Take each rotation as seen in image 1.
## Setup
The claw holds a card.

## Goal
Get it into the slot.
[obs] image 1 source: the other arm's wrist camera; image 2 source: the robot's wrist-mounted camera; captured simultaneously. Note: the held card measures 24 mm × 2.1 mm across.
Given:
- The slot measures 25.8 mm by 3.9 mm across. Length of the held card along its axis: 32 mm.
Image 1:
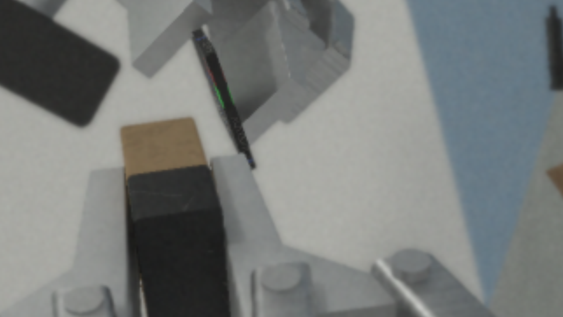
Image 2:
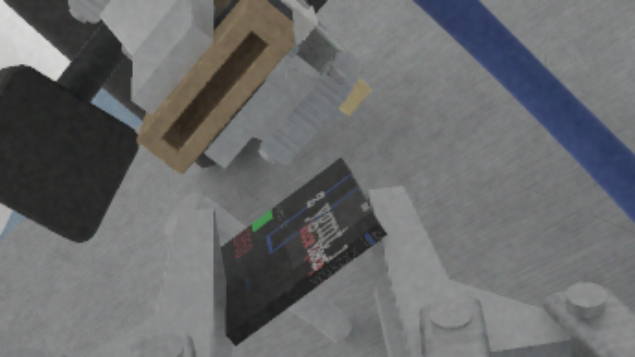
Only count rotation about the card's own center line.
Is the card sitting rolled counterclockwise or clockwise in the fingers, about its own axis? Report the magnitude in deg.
clockwise, 30°

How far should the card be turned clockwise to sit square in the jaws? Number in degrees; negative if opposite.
-30
